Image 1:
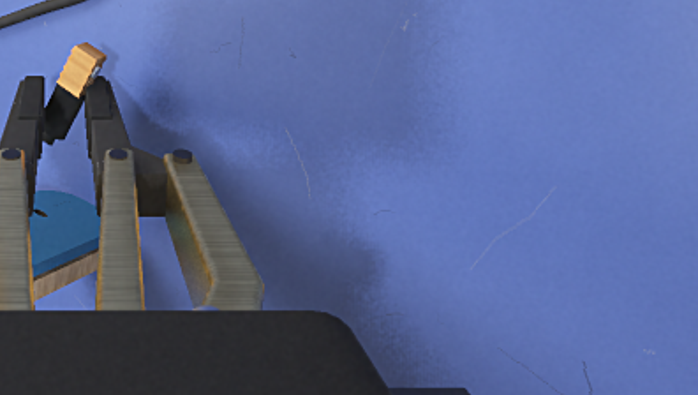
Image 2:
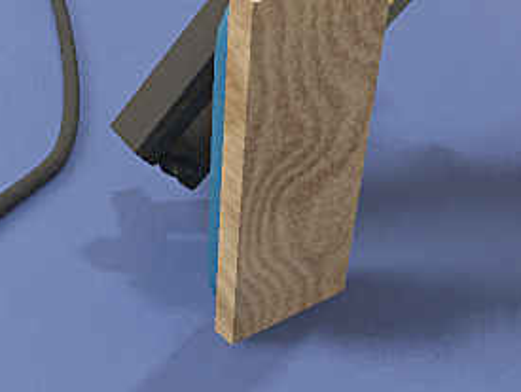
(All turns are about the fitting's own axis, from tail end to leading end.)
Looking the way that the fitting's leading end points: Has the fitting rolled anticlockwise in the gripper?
no

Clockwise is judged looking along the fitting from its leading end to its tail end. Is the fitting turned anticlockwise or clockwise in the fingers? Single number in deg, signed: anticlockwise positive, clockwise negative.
32.1

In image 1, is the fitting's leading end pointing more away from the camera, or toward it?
away
